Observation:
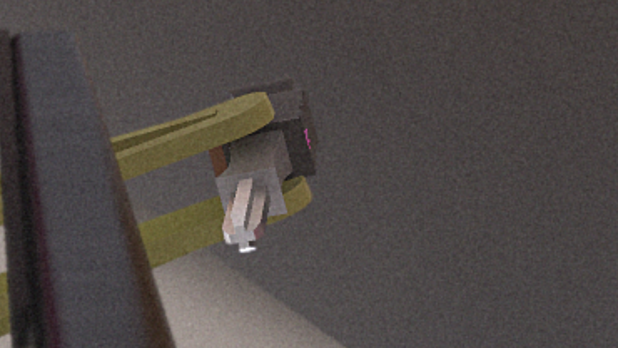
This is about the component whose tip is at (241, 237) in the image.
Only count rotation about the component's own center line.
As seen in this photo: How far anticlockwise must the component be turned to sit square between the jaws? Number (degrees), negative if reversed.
9

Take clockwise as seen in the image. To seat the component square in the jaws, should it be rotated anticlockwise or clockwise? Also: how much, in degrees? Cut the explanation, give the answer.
Anticlockwise, 9°

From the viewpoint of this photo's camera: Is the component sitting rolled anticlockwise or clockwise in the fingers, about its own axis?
Clockwise
